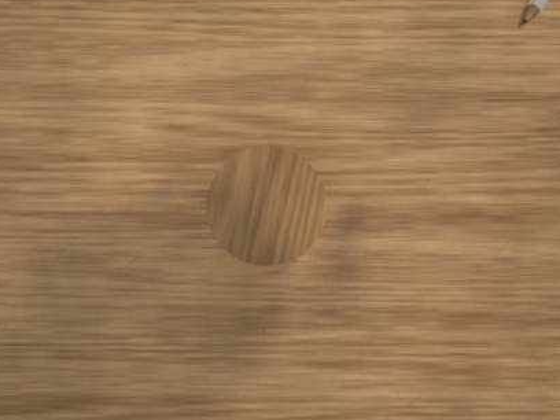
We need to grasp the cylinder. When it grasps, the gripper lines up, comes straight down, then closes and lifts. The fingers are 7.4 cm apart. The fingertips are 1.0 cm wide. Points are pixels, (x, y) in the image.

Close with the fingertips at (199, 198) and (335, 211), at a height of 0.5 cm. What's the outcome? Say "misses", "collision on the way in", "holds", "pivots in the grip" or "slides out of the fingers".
holds
